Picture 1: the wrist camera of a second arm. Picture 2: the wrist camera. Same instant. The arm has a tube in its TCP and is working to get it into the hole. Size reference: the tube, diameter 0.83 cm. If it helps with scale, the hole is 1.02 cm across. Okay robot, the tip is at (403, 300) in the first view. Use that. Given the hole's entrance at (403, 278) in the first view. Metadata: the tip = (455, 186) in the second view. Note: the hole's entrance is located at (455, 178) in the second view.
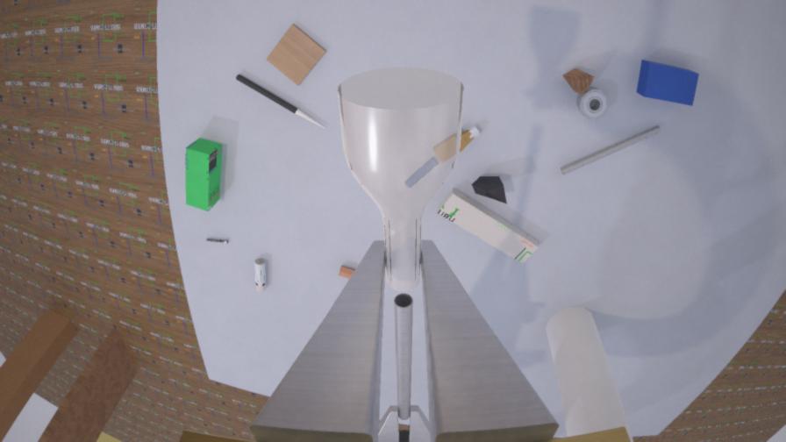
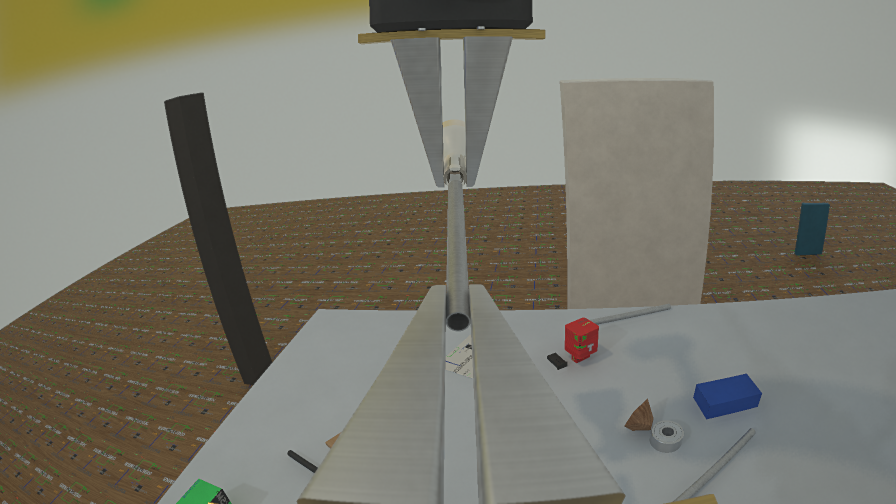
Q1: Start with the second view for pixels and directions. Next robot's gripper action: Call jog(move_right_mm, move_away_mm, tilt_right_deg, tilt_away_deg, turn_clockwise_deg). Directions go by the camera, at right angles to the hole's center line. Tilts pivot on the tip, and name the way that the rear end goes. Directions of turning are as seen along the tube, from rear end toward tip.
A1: jog(0.0, 0.0, 0, 0, 0)
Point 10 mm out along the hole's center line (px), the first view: (403, 294)
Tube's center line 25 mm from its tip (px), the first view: (403, 333)
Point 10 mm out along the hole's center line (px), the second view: (455, 184)
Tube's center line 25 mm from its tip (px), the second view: (455, 203)
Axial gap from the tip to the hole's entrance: 14 mm
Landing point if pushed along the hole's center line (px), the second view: (455, 178)
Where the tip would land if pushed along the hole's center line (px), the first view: (403, 278)
